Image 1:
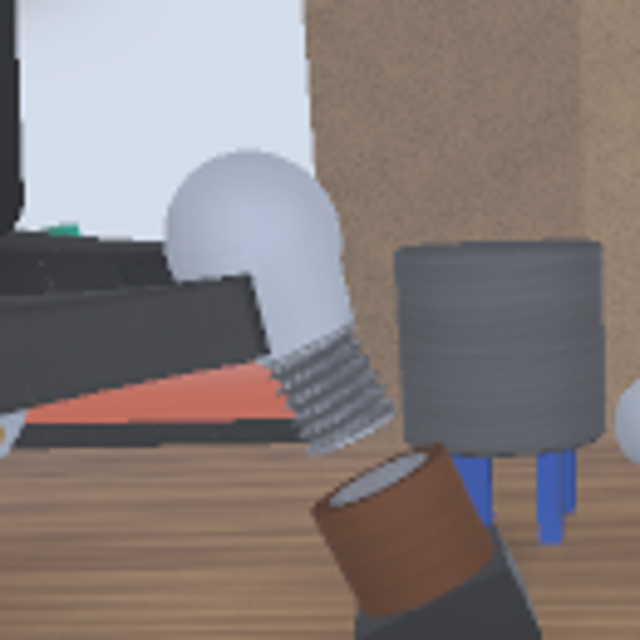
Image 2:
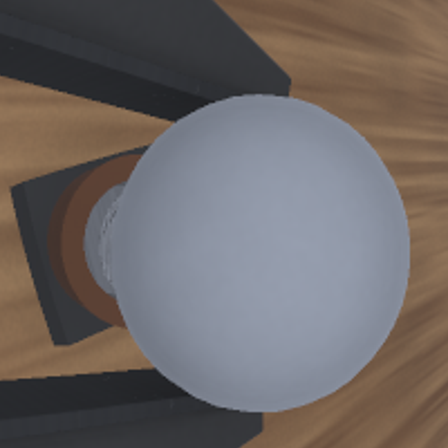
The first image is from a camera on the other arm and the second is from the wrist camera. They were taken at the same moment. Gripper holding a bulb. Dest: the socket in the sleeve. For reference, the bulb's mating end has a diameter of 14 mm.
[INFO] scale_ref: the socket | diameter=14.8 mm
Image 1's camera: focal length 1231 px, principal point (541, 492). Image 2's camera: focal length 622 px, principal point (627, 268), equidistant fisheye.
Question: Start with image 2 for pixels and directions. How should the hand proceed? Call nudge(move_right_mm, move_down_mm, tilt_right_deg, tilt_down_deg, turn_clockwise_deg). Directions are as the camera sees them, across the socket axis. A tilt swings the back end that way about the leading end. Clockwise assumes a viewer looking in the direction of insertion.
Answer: nudge(0.1, 0.0, 0, 0, 0)
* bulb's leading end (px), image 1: (354, 434)
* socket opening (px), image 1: (378, 478)
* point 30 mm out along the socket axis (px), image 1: (275, 279)
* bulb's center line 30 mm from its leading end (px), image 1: (249, 230)
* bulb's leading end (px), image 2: (154, 243)
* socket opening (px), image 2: (140, 241)
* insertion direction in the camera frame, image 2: [-0.86, -0.06, 0.50]
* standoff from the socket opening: 7.0 mm
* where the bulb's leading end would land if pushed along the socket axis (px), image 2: (139, 241)
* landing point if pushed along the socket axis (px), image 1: (377, 479)
